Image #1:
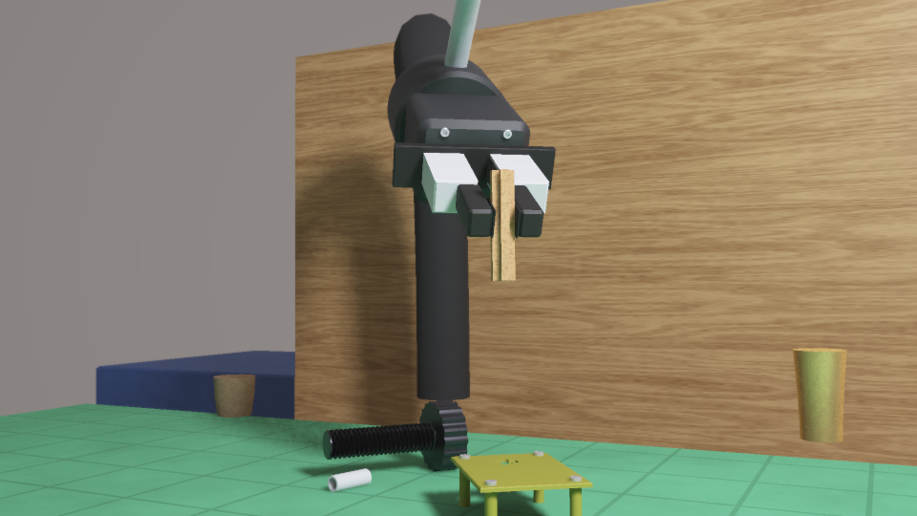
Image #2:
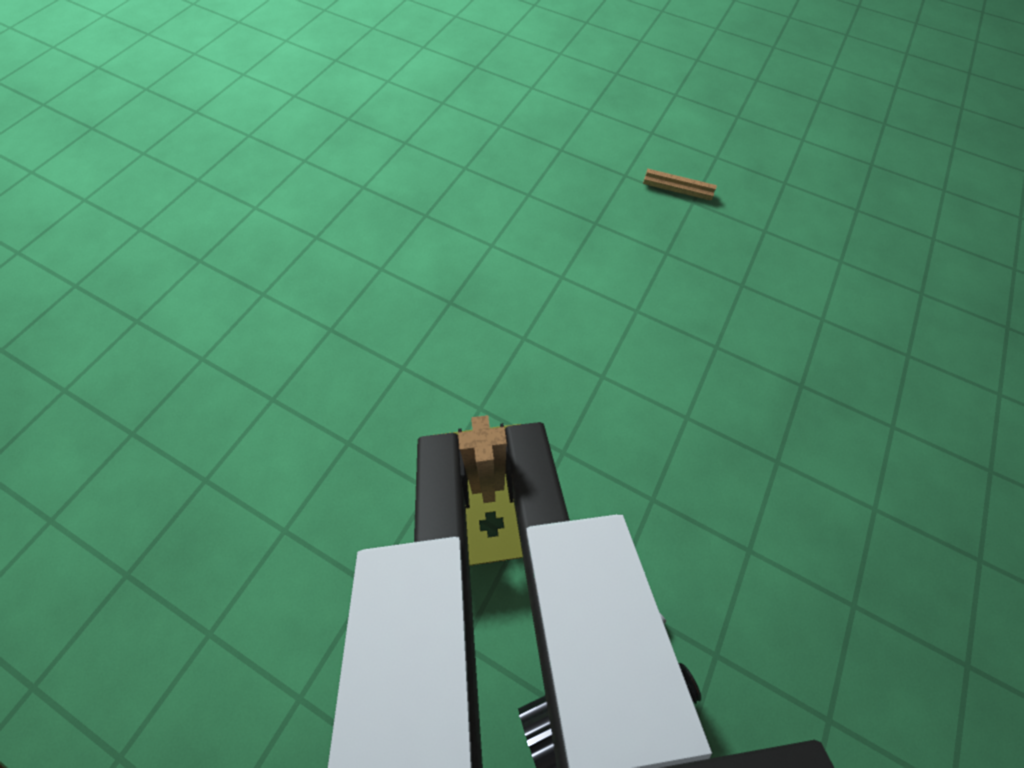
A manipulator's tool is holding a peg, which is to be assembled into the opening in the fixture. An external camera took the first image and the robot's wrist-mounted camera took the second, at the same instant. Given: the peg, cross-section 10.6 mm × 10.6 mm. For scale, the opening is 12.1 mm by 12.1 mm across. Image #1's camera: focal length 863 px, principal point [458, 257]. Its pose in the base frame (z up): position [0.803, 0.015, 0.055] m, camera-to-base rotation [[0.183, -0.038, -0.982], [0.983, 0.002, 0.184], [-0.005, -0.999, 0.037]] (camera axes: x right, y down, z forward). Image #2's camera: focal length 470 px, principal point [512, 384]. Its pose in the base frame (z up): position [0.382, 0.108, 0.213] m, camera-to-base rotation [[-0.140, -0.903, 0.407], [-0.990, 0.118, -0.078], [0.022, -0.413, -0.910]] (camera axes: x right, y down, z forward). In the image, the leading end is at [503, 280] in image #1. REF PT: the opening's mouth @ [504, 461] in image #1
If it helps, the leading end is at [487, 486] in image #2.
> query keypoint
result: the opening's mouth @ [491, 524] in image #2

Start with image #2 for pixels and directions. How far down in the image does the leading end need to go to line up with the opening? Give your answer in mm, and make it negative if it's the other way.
0.6
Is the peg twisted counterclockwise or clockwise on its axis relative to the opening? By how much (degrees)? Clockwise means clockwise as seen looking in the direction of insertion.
Clockwise, 0.3°
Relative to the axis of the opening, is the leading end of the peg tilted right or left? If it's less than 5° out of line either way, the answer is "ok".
ok
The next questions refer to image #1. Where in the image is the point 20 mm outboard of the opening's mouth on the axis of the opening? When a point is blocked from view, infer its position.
[504, 417]
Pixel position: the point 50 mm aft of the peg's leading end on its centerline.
[502, 172]
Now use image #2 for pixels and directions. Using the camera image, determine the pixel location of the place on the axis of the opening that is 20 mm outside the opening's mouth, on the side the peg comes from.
[490, 517]
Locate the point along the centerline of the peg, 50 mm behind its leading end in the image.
[482, 439]
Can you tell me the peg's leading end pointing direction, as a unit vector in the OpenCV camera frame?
[-0.02, 0.41, 0.91]
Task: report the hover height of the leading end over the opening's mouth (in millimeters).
82.9 mm
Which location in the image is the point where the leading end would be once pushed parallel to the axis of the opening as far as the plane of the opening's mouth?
[491, 522]
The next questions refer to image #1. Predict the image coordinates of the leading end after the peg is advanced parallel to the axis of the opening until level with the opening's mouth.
[504, 461]
